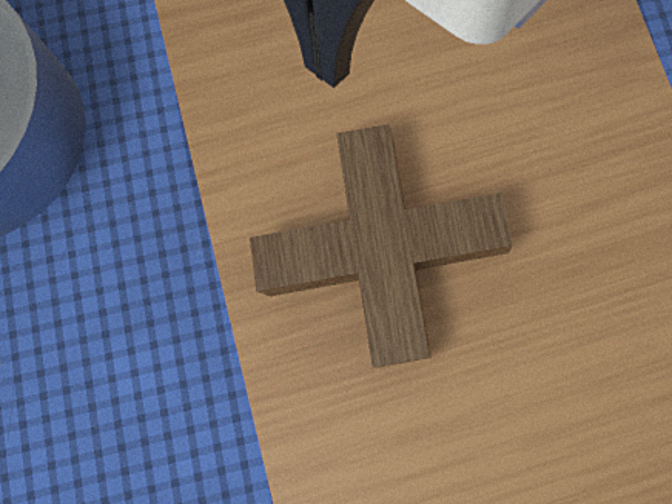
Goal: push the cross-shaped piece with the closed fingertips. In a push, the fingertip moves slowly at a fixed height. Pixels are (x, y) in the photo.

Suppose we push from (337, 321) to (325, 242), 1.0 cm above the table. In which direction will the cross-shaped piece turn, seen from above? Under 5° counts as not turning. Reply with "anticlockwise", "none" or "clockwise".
clockwise

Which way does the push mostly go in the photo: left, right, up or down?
up
